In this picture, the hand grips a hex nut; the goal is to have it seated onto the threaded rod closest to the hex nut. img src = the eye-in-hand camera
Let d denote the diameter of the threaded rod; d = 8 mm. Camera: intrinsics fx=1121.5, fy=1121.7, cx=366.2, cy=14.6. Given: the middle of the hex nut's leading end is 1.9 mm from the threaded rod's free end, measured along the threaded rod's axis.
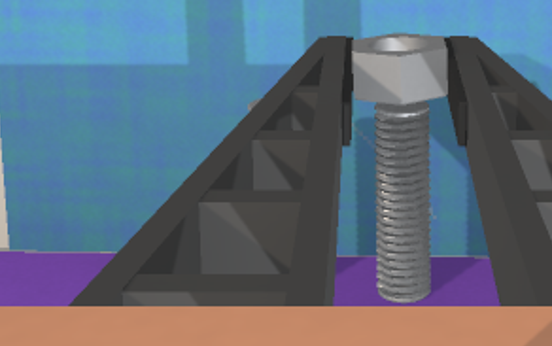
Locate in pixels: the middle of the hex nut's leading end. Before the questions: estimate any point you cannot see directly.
(400,91)
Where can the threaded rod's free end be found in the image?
(402,104)
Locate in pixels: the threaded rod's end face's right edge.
(429,104)
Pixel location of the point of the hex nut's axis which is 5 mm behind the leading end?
(399,56)
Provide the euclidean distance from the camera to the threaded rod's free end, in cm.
15.8 cm
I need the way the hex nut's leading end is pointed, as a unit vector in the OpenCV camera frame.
[0.04, 0.98, 0.20]
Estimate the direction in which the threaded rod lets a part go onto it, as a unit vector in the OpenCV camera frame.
[0.02, 0.97, 0.22]
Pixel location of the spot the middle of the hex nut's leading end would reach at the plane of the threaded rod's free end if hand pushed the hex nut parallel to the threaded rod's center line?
(400,104)
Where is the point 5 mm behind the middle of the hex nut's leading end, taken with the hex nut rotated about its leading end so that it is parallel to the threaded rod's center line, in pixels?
(400,56)
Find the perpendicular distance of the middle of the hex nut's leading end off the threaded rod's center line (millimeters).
0 mm
